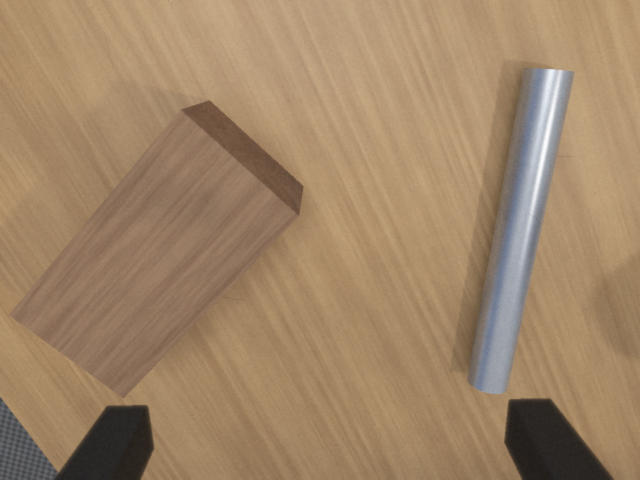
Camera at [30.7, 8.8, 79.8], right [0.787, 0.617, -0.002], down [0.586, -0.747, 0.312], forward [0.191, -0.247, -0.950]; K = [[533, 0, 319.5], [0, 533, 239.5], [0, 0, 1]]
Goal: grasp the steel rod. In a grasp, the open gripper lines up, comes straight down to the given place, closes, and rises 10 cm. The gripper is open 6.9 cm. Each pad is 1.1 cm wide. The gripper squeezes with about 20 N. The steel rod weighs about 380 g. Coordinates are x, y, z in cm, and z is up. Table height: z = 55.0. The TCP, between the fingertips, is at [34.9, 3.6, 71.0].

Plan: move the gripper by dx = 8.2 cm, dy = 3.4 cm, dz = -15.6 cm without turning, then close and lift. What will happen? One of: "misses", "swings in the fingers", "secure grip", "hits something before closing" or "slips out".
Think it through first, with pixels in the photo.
Open fingertips: [427, 261] and [570, 258]
Their height above the table: 0.4 cm
Way in: clear.
The fingers overlap it by 1.6 cm from their tips.
Width at the pads: 2.1 cm
Once gripped, the pads press on it about 5° from head-on.
Weight: about 380 g
Center of mass: [515, 241], 1.1 cm horizontally from the middle of where it's gripped
The pads can hold that.
Answer: secure grip
